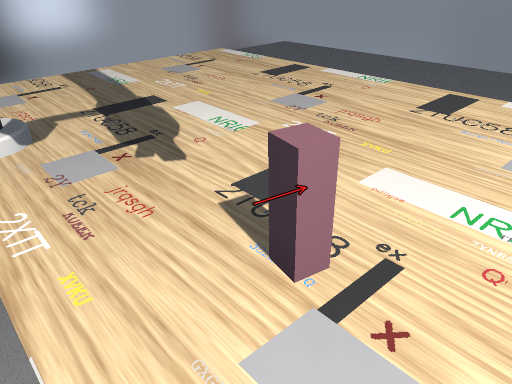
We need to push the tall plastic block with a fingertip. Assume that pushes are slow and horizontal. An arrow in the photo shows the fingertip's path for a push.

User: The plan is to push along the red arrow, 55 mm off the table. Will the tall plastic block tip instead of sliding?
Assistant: Yes.
